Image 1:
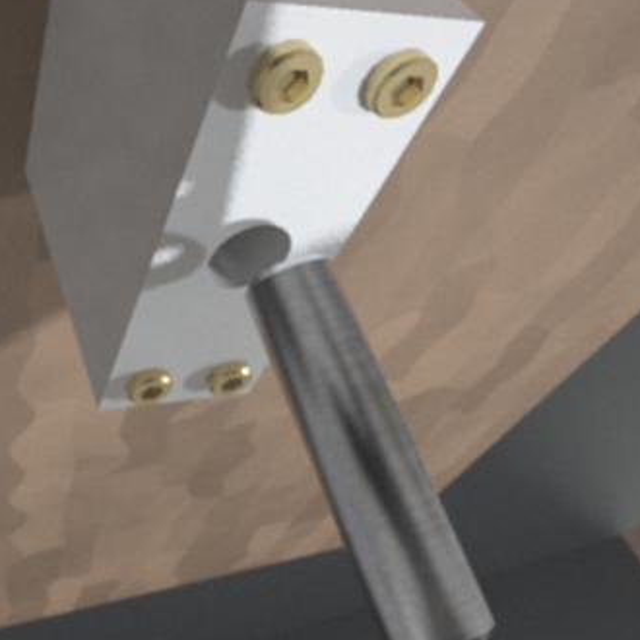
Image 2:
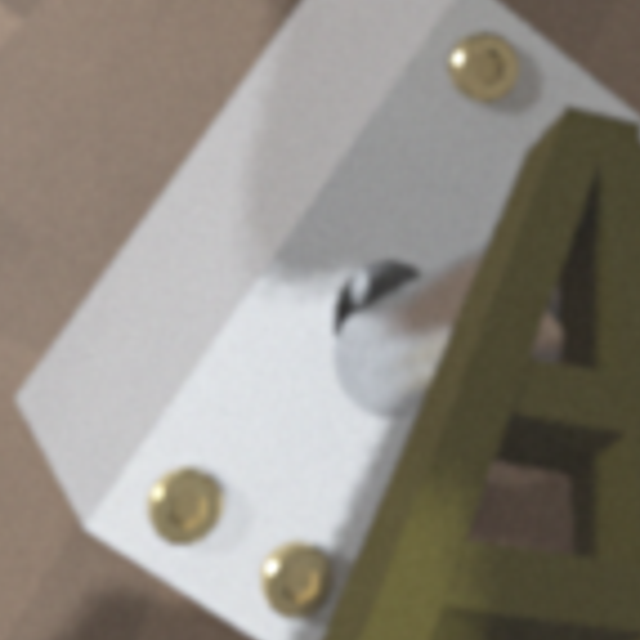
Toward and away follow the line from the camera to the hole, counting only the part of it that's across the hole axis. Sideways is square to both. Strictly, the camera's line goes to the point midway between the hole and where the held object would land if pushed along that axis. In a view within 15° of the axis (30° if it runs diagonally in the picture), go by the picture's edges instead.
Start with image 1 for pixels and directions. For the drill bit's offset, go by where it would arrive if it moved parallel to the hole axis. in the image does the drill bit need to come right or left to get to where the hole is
left

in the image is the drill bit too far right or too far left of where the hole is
too far right

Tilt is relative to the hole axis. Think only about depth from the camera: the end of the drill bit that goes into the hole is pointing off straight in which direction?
Toward the camera

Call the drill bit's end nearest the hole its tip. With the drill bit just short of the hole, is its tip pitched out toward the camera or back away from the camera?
Out toward the camera

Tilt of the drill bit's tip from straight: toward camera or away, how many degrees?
Toward, 19°

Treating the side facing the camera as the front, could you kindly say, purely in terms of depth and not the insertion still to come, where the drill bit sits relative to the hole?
In front of it
